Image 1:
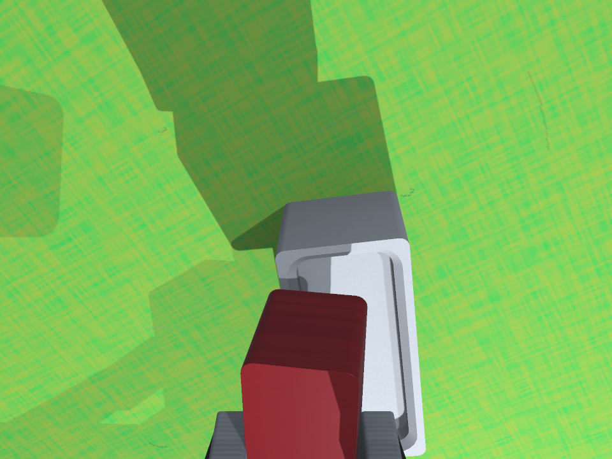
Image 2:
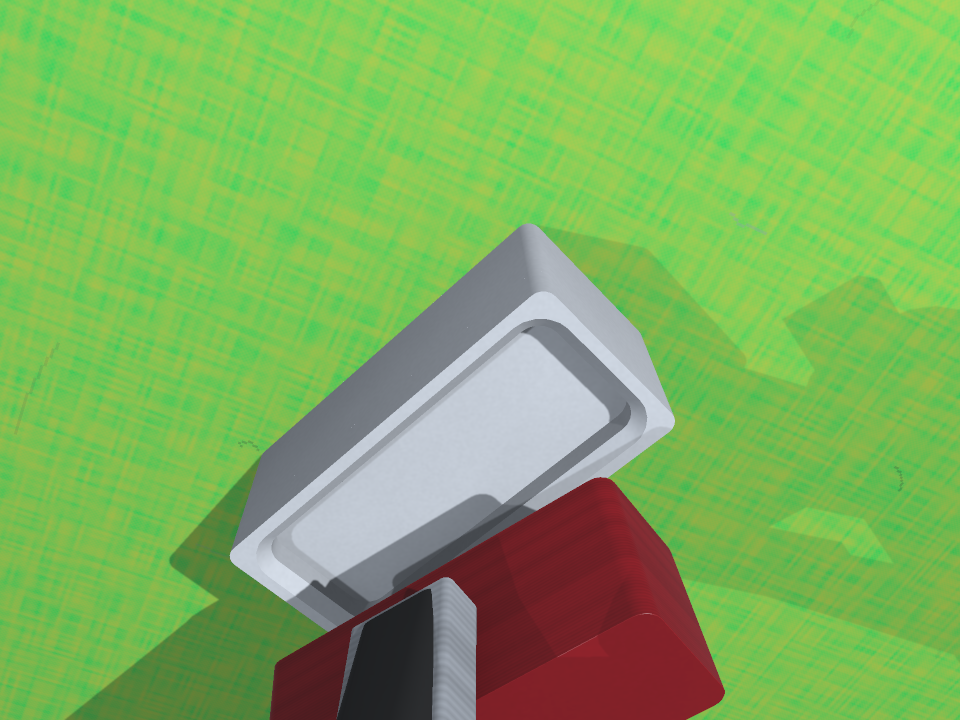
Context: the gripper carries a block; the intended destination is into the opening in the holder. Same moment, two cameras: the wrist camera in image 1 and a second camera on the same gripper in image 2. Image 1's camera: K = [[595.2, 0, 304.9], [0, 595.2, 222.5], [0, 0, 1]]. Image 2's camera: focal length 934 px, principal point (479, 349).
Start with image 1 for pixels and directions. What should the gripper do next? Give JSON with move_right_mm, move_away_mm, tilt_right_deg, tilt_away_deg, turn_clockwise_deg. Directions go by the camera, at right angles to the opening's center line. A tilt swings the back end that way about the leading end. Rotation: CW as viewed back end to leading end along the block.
{"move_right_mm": 9.6, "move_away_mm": 2.9, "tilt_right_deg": 7, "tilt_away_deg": -1, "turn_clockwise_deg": -8}

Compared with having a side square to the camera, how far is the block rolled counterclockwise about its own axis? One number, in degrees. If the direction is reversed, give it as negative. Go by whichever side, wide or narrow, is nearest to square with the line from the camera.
8
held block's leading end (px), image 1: (316, 398)
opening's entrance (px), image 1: (356, 362)
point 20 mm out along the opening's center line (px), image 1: (360, 422)
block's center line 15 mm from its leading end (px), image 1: (306, 451)
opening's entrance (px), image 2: (444, 492)
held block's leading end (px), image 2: (469, 613)
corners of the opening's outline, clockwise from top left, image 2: (259, 557), (541, 322), (643, 422), (364, 633)
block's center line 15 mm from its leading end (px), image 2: (481, 703)
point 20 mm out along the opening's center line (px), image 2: (444, 582)
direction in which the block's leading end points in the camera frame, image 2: [-0.11, -0.53, 0.84]
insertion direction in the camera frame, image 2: [-0.03, -0.46, 0.89]
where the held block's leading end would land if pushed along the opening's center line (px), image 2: (468, 540)
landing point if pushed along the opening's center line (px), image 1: (317, 353)

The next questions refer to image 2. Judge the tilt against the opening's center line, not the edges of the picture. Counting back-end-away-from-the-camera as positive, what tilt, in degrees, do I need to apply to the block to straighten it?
-5 degrees

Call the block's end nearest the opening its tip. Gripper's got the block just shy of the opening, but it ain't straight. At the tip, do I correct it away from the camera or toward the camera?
Away

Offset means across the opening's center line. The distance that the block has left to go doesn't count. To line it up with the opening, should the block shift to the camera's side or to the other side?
the camera's side

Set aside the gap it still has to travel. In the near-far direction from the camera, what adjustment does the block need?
Move it nearer the camera.
